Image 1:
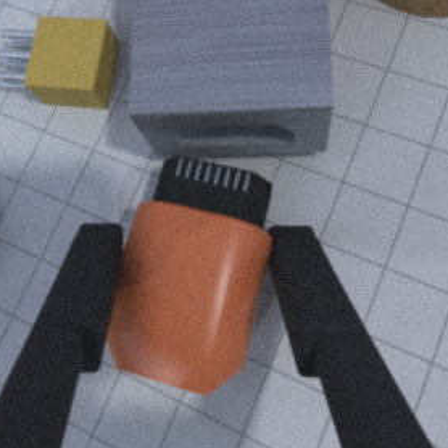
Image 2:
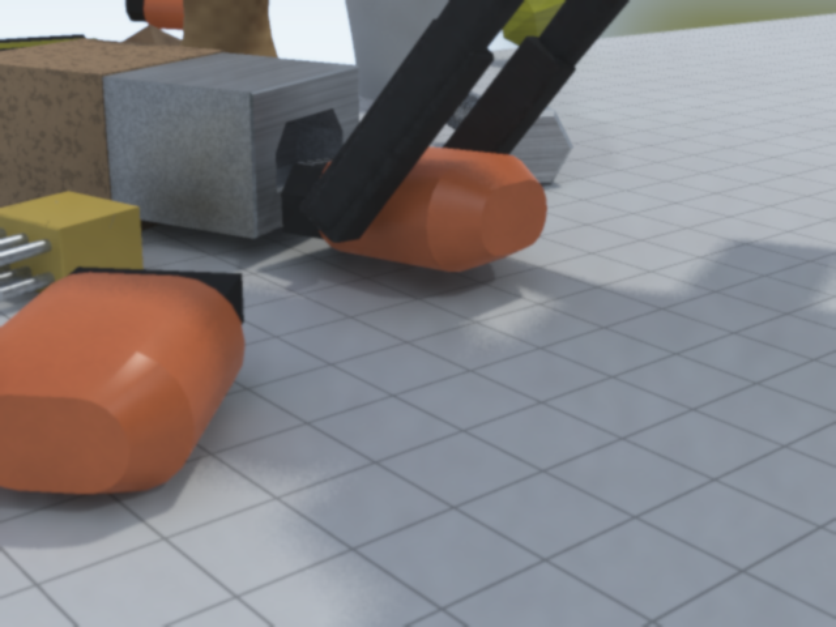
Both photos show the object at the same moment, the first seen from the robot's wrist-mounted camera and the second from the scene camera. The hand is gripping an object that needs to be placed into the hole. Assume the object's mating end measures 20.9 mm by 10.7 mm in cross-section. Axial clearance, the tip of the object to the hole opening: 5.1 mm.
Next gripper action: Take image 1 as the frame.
Tilt the object's back end 14° right and 2° away from the camera, pivoting on its tip. Twist it 2° counterclockwise, as seen from its back end. Move the object 3.0 mm right and 6.3 mm toward the camera. Then slide it straight in.

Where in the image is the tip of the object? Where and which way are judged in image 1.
(217, 172)

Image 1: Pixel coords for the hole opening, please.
(233, 136)

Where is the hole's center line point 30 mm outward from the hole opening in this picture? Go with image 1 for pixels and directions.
(233, 305)

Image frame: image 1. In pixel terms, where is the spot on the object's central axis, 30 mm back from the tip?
(175, 330)

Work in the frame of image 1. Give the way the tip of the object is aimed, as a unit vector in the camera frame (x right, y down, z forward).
[0.27, -0.92, 0.29]

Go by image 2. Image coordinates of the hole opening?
(310, 147)

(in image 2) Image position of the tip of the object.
(326, 189)

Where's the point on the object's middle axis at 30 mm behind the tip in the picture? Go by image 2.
(467, 210)

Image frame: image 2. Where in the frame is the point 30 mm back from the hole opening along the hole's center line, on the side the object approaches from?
(472, 167)

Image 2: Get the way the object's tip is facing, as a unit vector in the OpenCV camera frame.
[-0.76, -0.17, 0.63]

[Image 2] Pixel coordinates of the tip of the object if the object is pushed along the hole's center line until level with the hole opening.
(300, 186)

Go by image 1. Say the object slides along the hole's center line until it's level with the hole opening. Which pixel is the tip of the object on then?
(217, 146)
